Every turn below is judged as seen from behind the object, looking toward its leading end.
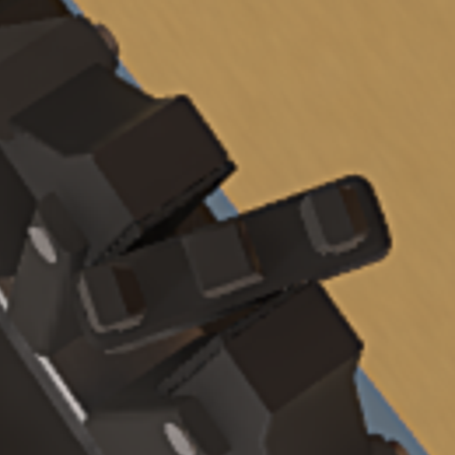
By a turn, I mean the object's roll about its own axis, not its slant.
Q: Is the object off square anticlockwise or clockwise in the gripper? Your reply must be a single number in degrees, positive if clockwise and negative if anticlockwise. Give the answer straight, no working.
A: -16
